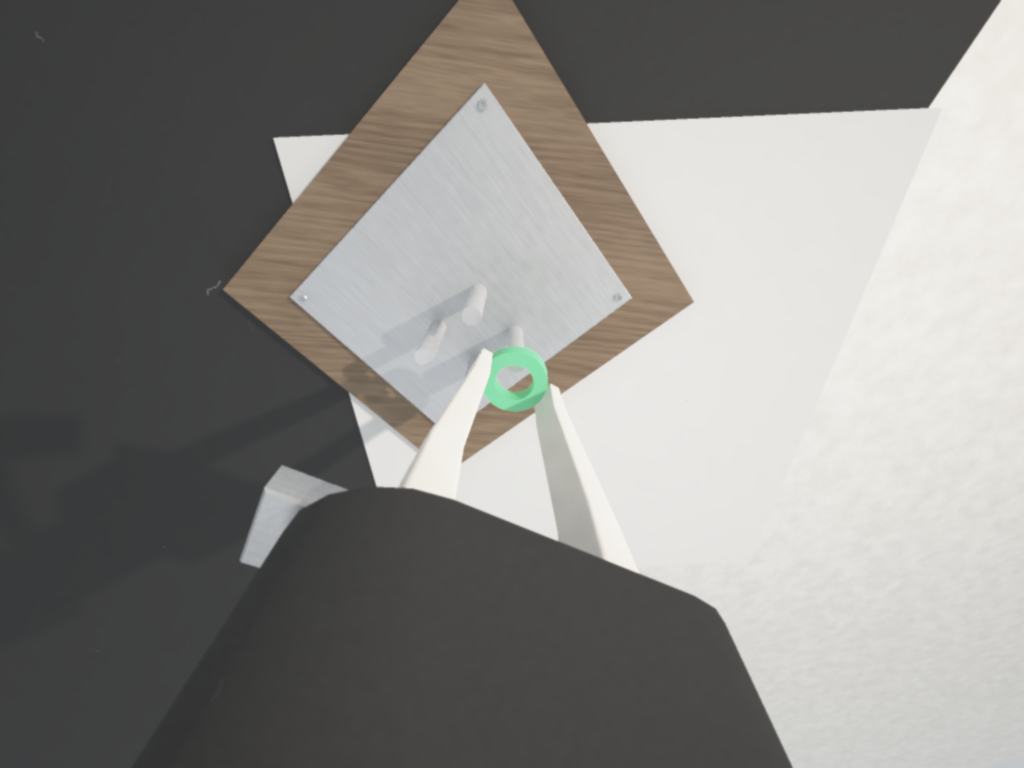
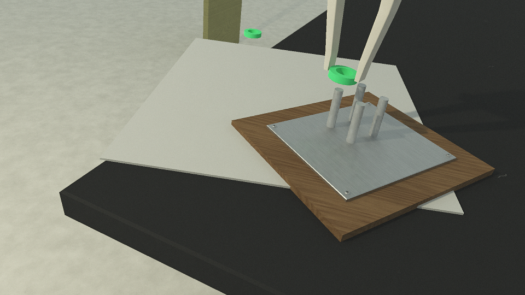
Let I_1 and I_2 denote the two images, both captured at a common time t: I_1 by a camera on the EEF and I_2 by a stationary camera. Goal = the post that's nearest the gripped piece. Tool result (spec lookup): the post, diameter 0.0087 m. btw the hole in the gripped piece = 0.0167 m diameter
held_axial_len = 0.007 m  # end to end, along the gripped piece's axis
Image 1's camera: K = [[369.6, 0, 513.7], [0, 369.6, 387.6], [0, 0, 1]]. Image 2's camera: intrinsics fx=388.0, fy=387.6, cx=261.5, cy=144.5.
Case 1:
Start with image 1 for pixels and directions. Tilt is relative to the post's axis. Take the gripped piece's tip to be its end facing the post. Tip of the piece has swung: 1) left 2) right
2
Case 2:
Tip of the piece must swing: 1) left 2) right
1
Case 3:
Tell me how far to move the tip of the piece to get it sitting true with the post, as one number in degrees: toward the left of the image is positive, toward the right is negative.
3°
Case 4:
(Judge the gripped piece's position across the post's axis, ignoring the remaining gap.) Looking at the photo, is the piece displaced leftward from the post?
Yes
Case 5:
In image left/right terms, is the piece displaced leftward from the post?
Yes
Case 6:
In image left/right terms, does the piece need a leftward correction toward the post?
No
